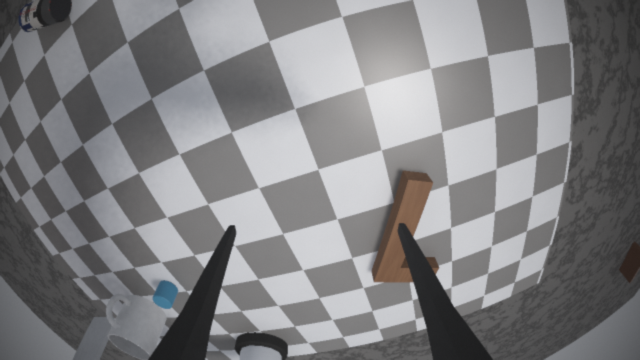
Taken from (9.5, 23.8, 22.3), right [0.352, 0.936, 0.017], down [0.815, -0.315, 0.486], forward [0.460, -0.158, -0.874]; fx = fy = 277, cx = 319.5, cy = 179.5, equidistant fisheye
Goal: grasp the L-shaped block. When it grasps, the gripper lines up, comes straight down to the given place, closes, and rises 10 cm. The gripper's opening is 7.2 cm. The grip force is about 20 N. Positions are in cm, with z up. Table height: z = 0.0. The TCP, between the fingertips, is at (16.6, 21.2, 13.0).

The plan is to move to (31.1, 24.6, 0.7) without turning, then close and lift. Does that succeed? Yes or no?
Yes

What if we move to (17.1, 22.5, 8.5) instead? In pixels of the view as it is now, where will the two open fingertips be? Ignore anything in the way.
(277, 178) and (402, 177)

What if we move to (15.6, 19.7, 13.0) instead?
(197, 219) and (360, 220)

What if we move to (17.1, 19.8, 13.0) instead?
(218, 243) and (372, 243)

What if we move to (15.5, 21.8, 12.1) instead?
(239, 193) and (402, 191)
